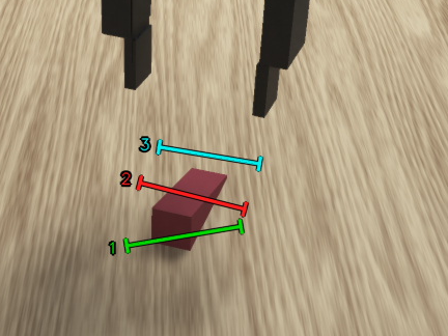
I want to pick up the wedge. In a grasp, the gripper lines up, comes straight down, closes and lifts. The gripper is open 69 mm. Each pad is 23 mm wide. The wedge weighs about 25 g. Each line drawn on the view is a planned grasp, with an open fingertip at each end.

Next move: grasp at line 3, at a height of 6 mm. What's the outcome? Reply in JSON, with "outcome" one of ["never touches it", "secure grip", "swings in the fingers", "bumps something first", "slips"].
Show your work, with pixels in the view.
Open fingertips: [159, 147] and [259, 163]
Way in: clear.
Between the pads: nothing. They close 13 mm to the side of it.
Answer: {"outcome": "never touches it"}
